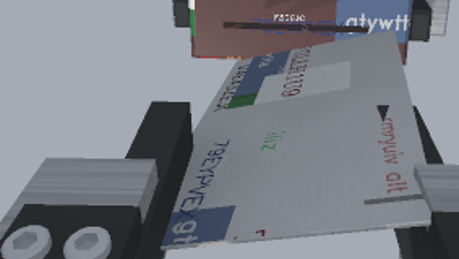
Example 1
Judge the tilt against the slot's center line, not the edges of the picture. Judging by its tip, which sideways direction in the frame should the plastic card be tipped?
Left

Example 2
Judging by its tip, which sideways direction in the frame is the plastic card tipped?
Right

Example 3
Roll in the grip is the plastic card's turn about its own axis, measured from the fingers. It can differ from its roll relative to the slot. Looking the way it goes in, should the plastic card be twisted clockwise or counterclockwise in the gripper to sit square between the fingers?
It should be twisted clockwise in the gripper.

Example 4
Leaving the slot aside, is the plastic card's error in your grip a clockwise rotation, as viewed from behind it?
No

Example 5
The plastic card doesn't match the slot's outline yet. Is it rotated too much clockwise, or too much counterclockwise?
It's rotated too much counterclockwise.

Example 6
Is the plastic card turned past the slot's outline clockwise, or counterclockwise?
counterclockwise

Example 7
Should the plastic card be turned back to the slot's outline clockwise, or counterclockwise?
clockwise

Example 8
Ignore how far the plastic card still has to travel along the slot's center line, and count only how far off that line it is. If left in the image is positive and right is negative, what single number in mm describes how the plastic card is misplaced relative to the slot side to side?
-7 mm

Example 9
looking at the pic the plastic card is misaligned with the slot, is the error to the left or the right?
to the right

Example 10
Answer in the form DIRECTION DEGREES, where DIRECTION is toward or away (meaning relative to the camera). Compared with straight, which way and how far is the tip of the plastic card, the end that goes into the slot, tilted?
toward 3

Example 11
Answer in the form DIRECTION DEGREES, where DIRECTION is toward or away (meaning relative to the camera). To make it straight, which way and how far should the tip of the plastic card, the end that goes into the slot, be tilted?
away 3
